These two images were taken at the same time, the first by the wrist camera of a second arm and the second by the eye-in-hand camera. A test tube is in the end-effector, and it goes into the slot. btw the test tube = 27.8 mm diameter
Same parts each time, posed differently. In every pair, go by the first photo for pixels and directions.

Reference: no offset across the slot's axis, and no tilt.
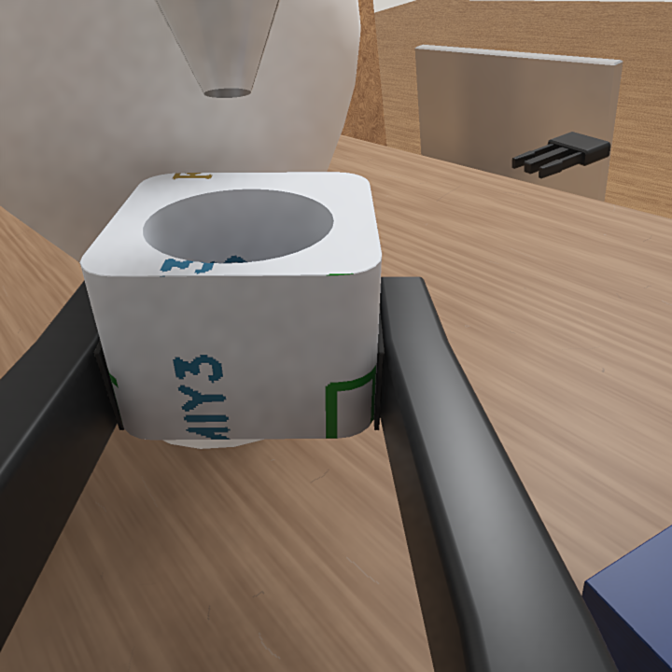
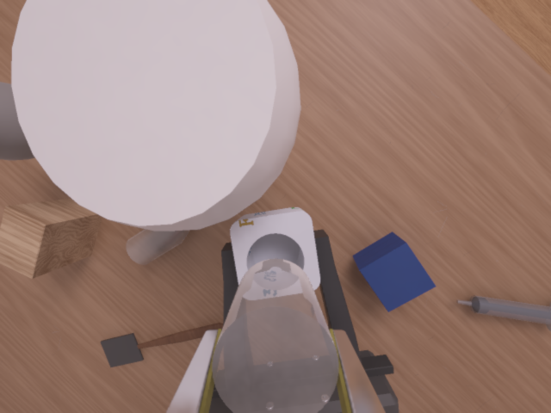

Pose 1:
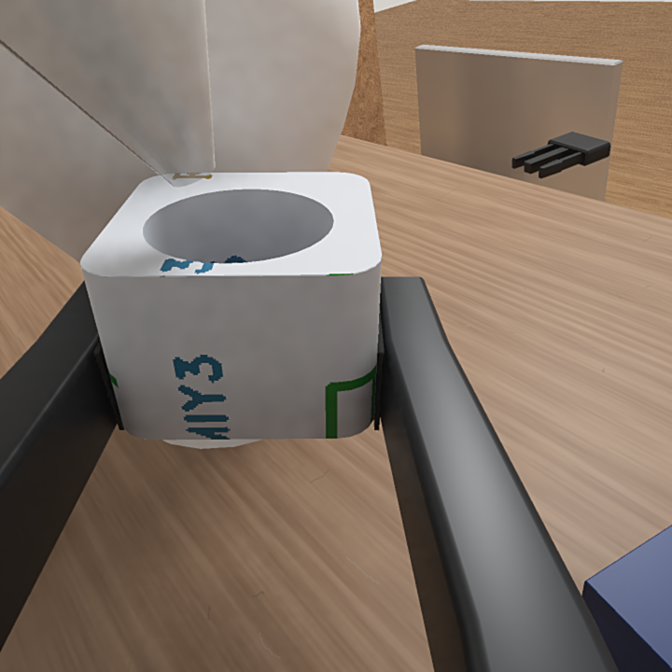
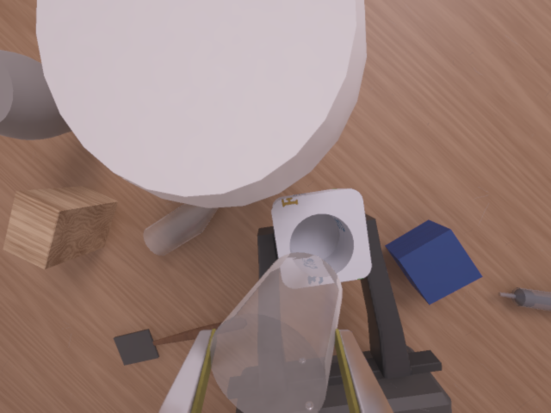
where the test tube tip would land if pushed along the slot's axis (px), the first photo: (201, 234)
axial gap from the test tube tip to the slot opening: 9.4 mm

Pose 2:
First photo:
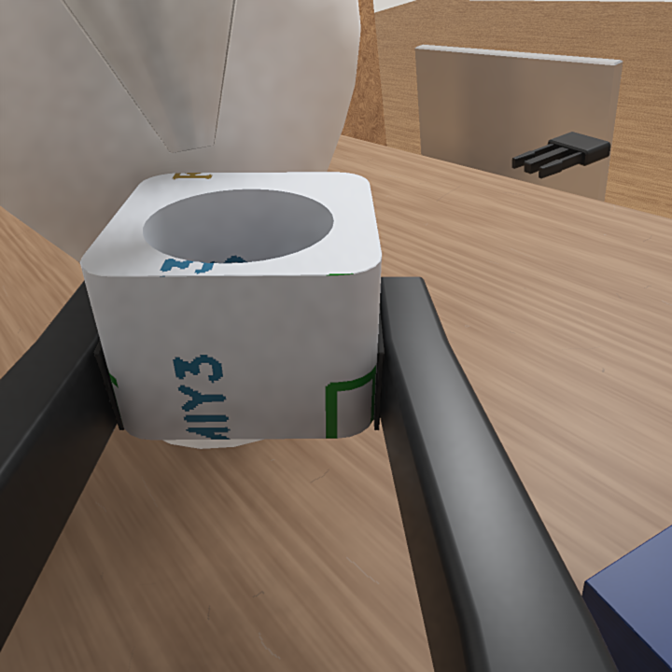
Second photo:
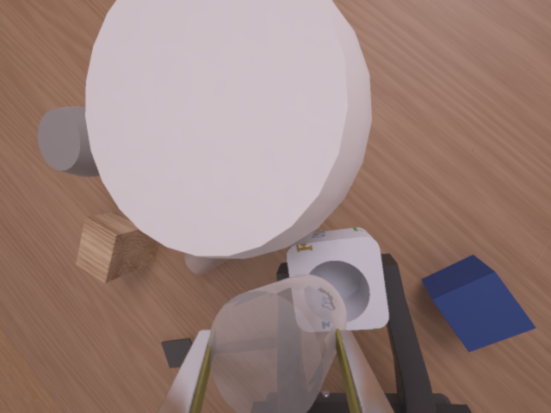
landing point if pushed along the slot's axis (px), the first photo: (201, 218)
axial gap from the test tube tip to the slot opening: 11.5 mm

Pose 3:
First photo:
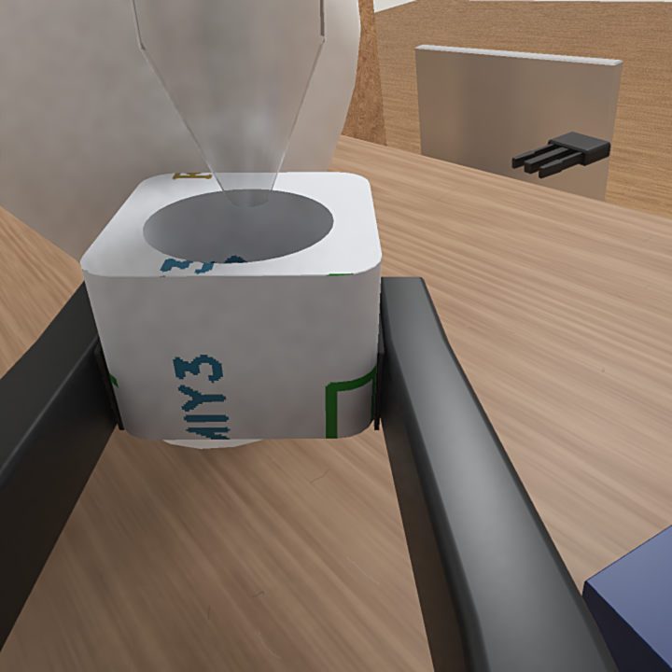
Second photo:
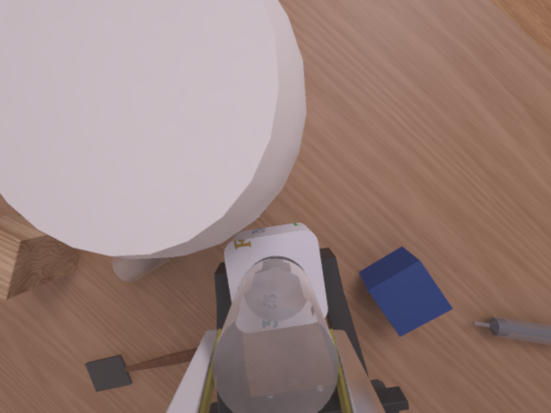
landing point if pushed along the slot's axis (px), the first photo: (249, 205)
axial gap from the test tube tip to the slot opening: 1.0 mm

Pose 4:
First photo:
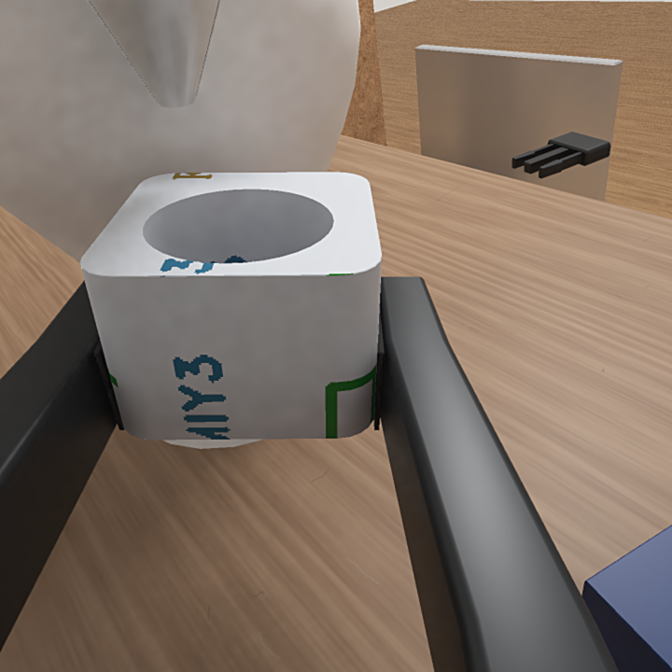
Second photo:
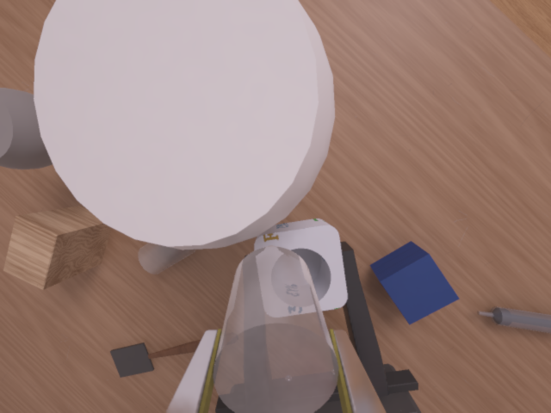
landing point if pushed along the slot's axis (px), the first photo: (188, 182)
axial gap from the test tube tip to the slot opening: 15.2 mm
